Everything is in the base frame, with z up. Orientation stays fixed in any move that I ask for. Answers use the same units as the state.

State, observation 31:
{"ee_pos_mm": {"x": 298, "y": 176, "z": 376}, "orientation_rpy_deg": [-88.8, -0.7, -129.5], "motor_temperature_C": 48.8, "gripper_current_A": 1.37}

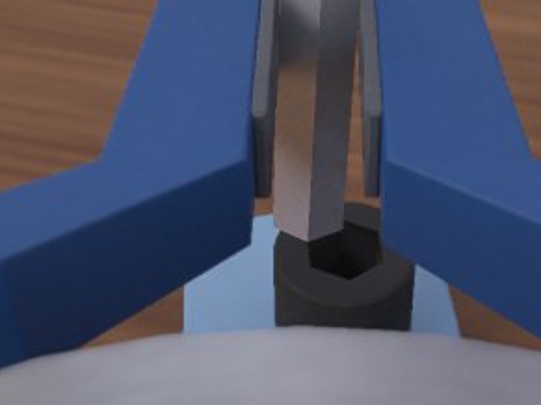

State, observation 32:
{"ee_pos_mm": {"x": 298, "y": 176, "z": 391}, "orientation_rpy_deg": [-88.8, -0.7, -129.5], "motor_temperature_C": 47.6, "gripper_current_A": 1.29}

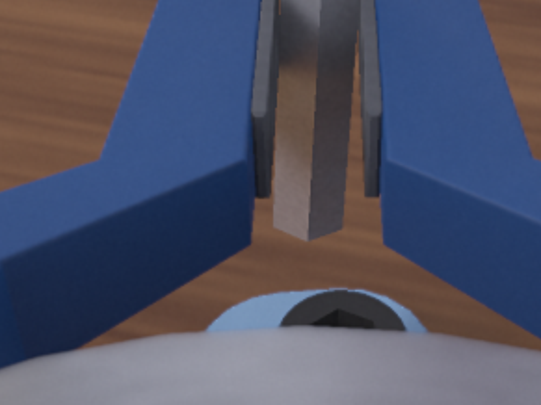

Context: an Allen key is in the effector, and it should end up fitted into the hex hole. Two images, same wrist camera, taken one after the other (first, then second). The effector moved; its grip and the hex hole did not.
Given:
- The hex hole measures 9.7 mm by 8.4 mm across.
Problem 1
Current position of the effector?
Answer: {"x": 298, "y": 176, "z": 391}
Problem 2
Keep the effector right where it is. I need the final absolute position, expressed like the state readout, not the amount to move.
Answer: {"x": 298, "y": 176, "z": 391}
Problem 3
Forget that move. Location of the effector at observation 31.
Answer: {"x": 298, "y": 176, "z": 376}
